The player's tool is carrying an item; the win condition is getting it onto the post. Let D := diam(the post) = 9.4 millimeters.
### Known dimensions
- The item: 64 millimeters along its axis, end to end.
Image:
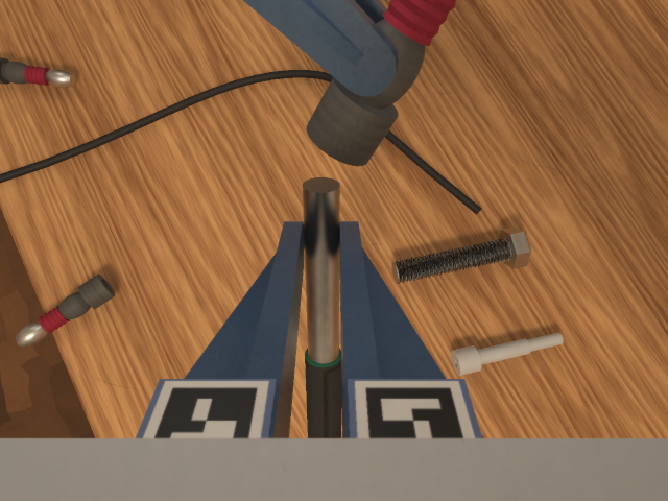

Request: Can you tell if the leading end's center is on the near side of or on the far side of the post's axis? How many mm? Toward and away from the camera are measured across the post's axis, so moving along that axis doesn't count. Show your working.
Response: Leading end at (337, 144), post at (321, 184)
Gap along the axis ≈ 7.3 mm
Pushed straight on, it lands at (337, 170)
Its miss has a component of 14.2 px to the far side
Scale that way ≈ 1.58 px/mm
Offset = 14.2 / 1.58 = 9.0 mm
=> 9.0 mm to the far side
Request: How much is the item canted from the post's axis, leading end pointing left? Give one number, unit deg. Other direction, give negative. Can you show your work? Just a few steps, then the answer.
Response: Leading end at (337, 144)
30 mm back along its center line: (401, 38)
If it were straight, that would be at (337, 17)
The difference has a component of 63.3 px right
At about 4.41 px/mm, that's 63.3 / 4.41 = 14.4 mm
Its back end leans asin(14.4 / 30) = 29° that way, so its leading end points left
=> 29
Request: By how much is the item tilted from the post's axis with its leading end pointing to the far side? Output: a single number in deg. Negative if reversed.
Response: 7
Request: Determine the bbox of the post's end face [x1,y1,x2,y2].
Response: [302, 177, 339, 192]
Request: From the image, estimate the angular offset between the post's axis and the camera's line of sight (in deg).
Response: 66
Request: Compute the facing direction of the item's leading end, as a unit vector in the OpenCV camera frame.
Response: [-0.48, 0.69, 0.54]
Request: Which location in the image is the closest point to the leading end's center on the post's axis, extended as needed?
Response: (320, 157)
